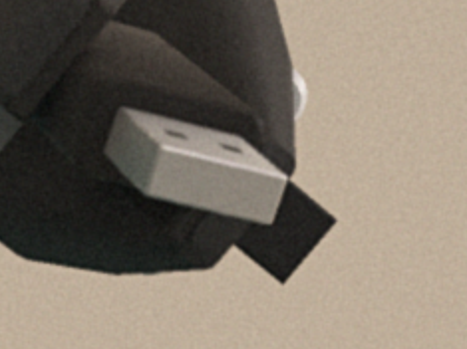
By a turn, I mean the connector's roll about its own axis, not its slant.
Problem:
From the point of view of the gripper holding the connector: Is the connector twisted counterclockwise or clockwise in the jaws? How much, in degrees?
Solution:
clockwise, 23 degrees

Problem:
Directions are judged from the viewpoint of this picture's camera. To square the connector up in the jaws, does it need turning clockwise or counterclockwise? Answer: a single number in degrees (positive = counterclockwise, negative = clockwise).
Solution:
-23

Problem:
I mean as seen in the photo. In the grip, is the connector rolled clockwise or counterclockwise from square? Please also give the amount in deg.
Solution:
counterclockwise, 23 degrees

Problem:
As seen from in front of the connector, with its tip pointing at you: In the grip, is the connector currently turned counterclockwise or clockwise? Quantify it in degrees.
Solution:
counterclockwise, 23 degrees
